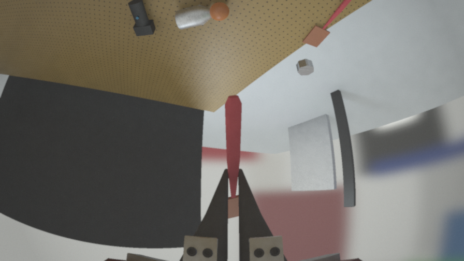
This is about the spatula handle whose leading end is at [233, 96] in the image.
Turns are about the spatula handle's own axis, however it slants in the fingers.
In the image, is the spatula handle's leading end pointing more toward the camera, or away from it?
toward
